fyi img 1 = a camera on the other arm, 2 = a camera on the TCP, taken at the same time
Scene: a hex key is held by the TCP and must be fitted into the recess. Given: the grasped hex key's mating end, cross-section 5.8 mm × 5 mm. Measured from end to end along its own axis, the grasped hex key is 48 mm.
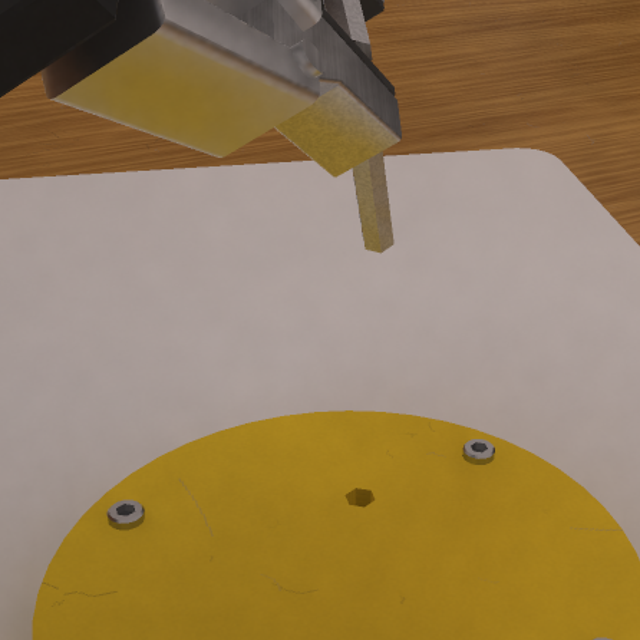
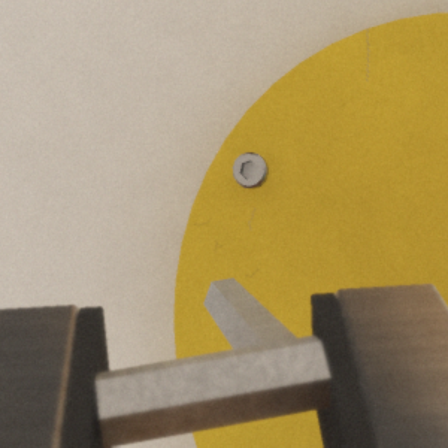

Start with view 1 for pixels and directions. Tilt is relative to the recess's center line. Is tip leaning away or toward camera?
away
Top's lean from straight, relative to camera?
24° toward the camera.
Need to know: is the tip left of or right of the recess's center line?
Right
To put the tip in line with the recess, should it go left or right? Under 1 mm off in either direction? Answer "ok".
Left
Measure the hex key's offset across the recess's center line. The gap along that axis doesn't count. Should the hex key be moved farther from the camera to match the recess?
No
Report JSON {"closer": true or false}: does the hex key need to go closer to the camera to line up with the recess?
{"closer": true}
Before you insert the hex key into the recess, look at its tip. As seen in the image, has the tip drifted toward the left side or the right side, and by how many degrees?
The right side, 6 degrees
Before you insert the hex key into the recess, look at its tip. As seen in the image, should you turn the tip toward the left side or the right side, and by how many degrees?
The left side, 6 degrees
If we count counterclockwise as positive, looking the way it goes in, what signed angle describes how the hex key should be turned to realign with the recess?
8°
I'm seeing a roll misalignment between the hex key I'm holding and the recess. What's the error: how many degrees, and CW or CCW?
8° CW
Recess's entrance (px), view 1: [360, 497]
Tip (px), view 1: [378, 241]
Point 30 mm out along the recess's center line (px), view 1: [363, 367]
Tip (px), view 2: [225, 299]
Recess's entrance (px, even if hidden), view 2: [329, 310]
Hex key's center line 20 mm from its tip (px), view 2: [246, 325]
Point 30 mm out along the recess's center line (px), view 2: [288, 313]
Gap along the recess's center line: 54 mm
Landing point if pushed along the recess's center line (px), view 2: [315, 297]
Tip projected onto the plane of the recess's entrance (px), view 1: [370, 489]
